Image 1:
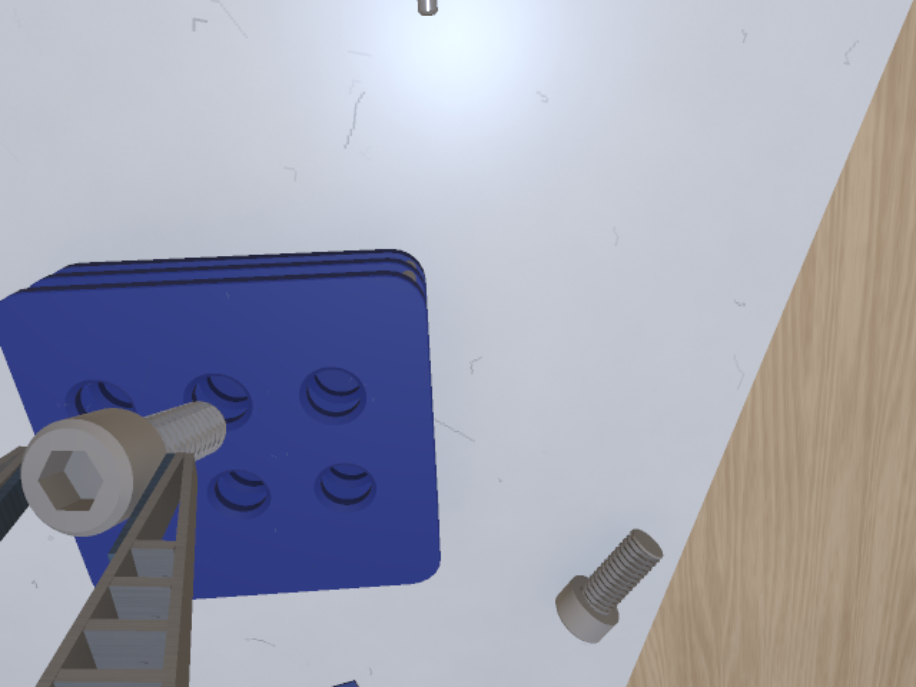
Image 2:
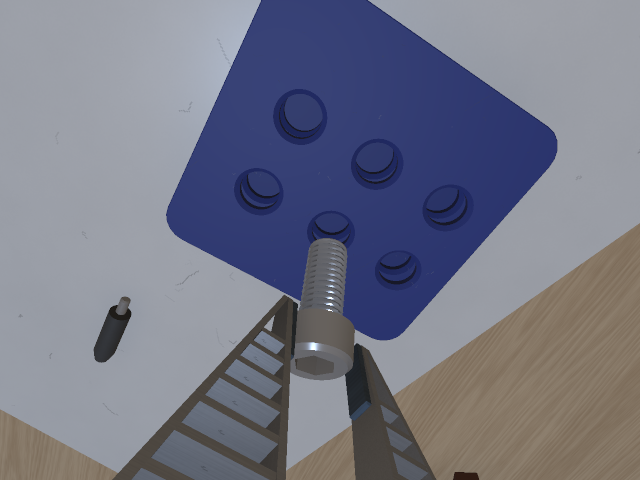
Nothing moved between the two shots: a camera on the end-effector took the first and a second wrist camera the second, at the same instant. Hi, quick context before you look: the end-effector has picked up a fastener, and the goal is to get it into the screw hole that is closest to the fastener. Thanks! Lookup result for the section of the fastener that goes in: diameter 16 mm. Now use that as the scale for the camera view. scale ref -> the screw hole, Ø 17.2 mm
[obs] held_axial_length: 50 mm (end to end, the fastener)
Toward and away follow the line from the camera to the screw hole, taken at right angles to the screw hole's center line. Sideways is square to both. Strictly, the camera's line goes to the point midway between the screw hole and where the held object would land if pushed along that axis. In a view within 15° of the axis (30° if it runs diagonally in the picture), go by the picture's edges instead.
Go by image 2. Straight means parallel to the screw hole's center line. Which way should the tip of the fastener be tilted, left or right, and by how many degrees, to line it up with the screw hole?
Left, 2.0 degrees

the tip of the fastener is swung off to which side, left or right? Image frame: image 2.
right

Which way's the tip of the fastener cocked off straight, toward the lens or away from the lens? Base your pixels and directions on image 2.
Toward

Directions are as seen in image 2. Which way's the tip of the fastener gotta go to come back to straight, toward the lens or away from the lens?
Away

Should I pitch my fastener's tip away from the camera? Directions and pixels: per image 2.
Yes.
